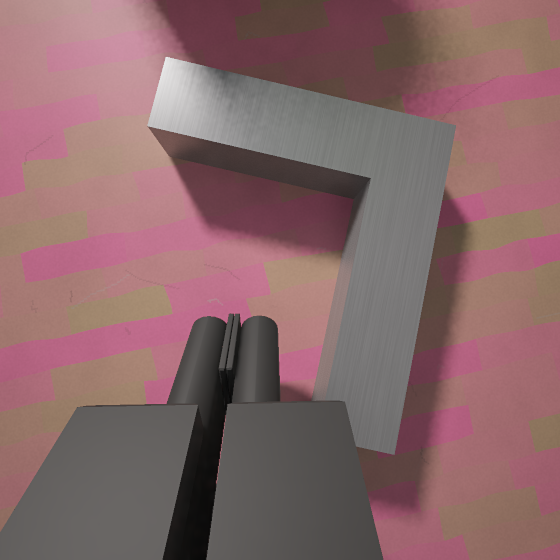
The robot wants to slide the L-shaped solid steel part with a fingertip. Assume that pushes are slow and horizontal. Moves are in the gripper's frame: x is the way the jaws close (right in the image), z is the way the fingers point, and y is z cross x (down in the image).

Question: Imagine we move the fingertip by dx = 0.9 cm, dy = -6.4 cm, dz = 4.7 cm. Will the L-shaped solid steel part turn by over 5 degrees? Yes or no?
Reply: Yes
